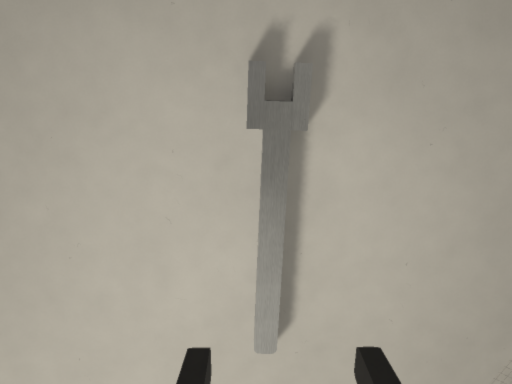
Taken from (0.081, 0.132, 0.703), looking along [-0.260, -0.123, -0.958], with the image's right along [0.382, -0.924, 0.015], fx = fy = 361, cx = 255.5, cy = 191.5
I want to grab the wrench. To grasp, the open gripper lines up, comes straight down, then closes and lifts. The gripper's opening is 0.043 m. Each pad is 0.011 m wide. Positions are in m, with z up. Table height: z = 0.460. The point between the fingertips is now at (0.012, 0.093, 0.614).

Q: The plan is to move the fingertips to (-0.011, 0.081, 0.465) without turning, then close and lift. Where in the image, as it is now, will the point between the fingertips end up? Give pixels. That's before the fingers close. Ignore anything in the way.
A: (266, 236)

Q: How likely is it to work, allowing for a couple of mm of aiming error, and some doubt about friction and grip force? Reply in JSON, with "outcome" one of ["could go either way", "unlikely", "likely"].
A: {"outcome": "likely"}

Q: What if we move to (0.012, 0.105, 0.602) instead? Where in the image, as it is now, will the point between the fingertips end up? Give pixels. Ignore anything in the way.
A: (246, 319)

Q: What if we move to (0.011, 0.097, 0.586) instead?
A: (265, 303)
